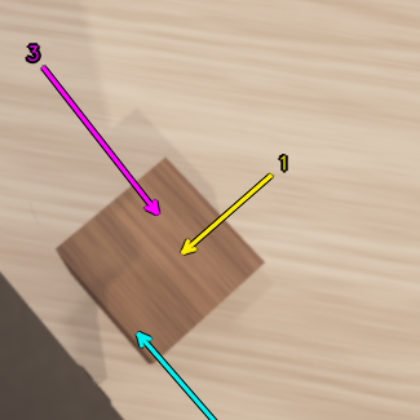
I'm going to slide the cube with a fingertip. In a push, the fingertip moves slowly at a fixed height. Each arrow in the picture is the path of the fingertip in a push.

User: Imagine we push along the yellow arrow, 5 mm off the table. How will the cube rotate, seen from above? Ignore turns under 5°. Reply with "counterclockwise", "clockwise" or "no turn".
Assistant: no turn
